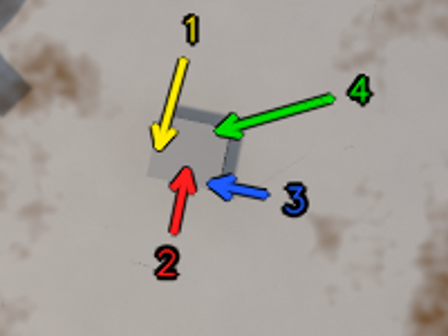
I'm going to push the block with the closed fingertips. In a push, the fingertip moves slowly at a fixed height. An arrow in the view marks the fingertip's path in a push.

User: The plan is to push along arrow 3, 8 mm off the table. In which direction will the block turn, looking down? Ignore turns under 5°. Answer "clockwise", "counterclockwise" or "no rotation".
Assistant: clockwise
